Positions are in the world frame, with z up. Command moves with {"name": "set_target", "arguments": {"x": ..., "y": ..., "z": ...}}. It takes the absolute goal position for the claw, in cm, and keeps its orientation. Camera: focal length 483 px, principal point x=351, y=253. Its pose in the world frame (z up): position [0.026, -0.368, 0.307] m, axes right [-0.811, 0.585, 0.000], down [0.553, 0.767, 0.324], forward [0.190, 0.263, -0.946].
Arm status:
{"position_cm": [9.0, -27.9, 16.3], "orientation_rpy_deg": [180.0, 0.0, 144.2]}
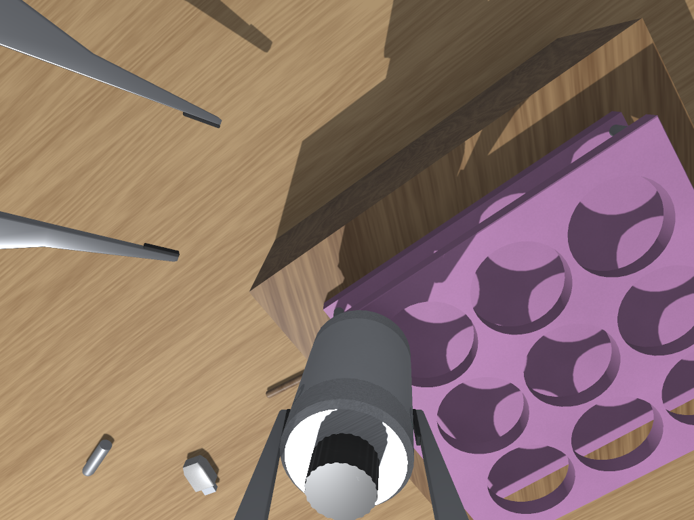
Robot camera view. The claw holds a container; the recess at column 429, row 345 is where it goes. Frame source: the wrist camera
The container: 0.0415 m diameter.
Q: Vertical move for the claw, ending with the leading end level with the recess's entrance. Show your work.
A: Now at [9.0, -27.9, 16.3]
Move by [0.0, 0.0, -0.5]
x: 9.0 + 0.0 = 9.0
y: -27.9 + 0.0 = -27.9
z: 16.3 - 0.5 = 15.8
So: {"name": "set_target", "arguments": {"x": 9.0, "y": -27.9, "z": 15.8}}

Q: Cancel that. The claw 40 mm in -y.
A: {"name": "set_target", "arguments": {"x": 9.0, "y": -31.9, "z": 16.3}}

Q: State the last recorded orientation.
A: [180.0, 0.0, 144.2]
